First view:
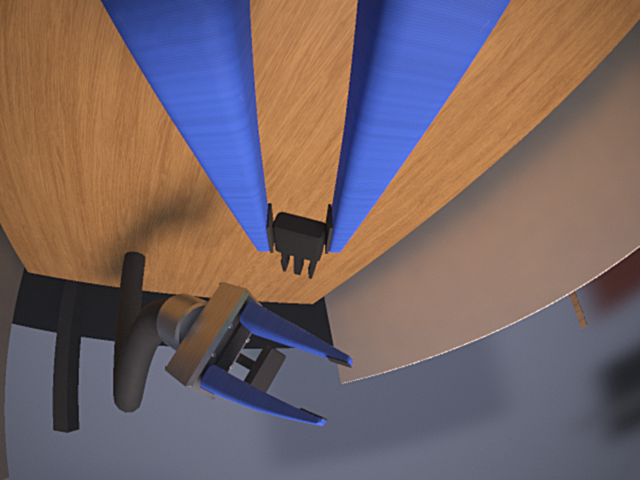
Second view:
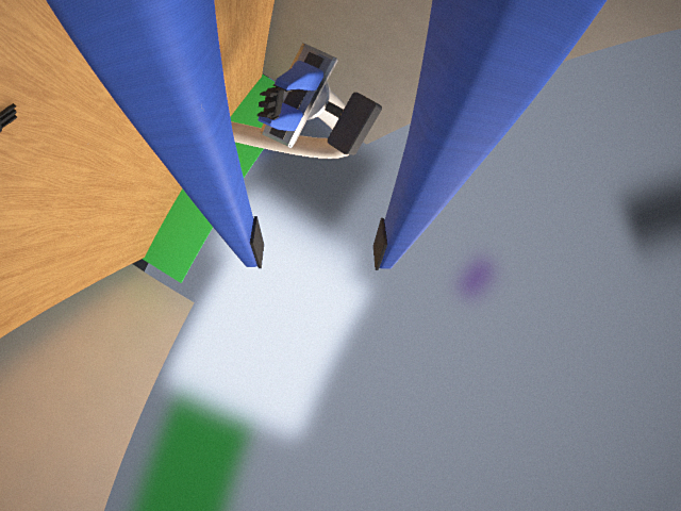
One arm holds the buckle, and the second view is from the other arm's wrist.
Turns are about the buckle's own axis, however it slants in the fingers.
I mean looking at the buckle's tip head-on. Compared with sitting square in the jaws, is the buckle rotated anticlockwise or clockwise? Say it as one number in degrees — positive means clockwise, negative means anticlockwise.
-16

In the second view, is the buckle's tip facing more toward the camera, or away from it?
toward

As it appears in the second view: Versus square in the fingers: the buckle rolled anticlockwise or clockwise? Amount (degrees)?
16 degrees anticlockwise
